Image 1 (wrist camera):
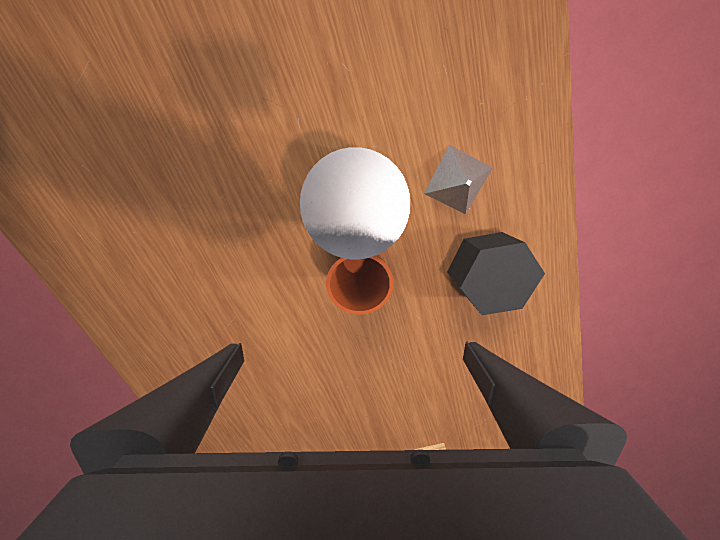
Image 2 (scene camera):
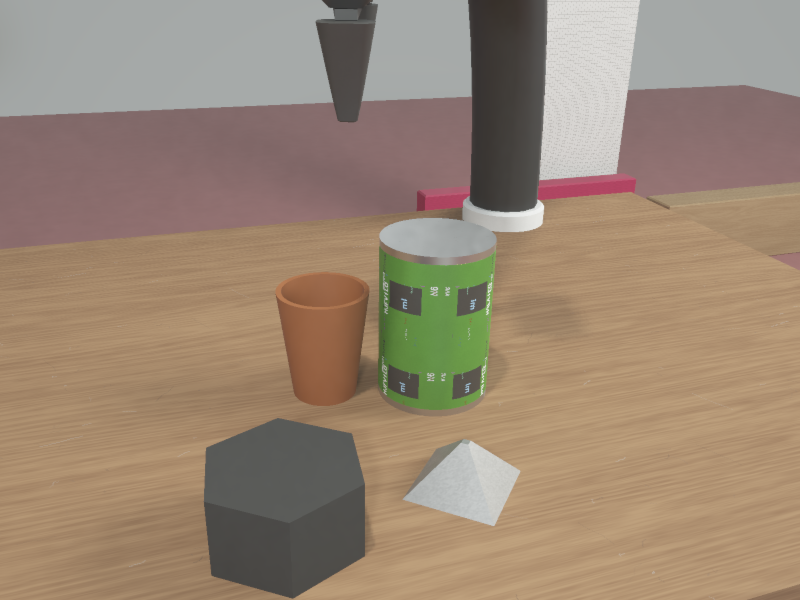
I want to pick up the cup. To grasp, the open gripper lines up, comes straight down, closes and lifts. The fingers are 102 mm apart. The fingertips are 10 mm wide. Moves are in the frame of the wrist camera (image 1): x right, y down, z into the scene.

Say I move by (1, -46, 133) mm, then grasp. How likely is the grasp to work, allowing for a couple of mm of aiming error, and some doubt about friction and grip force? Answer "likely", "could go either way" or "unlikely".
could go either way

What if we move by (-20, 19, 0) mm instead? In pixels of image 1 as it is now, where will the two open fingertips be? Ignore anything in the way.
(200, 392) and (421, 390)

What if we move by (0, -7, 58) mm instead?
(279, 314) and (430, 314)

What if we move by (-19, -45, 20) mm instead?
(223, 255) and (414, 255)

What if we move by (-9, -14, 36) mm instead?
(253, 309) and (425, 309)

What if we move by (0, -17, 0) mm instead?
(243, 315) and (463, 314)

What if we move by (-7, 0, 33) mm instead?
(255, 334) and (430, 333)

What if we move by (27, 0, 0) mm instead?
(302, 351) and (522, 350)

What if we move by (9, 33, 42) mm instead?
(287, 384) and (452, 383)
